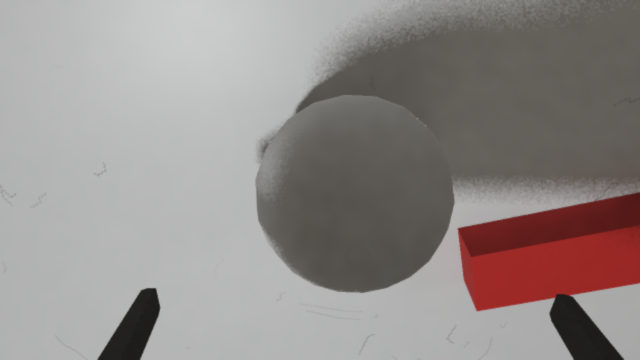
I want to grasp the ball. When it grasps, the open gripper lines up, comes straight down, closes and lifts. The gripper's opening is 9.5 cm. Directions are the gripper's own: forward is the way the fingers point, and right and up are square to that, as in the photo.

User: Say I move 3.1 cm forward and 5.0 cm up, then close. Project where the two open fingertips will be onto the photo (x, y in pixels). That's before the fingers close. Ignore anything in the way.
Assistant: (163, 57) and (550, 65)

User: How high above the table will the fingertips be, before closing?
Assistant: 3.4 cm

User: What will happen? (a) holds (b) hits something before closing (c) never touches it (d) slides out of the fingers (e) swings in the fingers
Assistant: c

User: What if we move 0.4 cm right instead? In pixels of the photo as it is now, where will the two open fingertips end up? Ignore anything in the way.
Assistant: (175, 298) and (570, 304)
